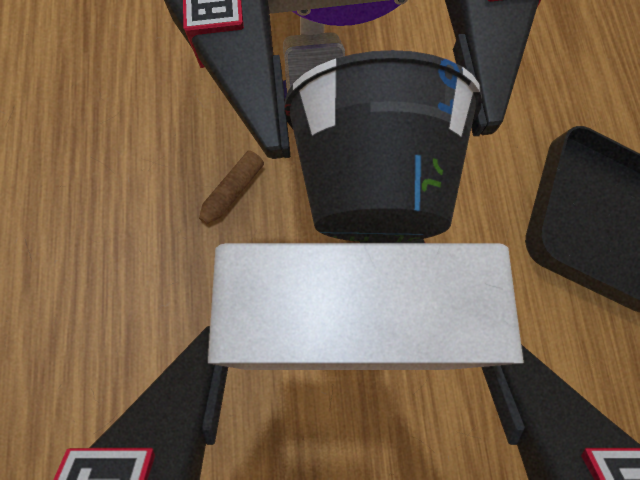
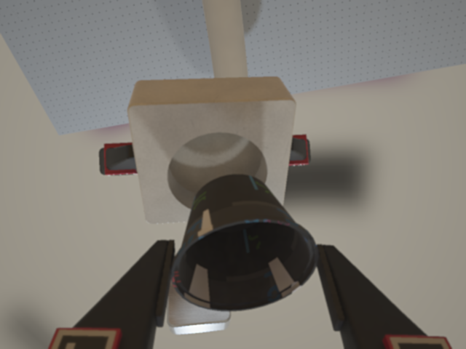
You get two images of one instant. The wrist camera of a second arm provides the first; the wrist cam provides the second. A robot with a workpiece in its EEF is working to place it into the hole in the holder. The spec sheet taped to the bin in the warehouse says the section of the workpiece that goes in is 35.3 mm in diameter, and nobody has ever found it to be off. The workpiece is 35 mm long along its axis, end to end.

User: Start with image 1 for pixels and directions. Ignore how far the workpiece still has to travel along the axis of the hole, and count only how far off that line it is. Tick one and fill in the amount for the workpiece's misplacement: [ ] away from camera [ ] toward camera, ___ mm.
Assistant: Toward camera, 8.4 mm
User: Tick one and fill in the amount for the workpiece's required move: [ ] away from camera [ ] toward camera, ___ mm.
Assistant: Away from camera, 8.4 mm
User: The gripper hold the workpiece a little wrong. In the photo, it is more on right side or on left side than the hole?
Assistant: Right side
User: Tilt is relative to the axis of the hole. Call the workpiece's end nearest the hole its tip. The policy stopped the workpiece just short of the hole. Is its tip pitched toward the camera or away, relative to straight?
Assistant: Its tip is pitched away from the camera.
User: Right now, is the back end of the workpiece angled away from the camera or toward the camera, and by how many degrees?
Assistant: Toward the camera, 3 degrees
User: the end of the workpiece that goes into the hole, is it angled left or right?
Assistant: left
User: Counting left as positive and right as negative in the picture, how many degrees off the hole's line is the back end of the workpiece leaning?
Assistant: -2°
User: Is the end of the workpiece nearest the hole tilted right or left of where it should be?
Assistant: left
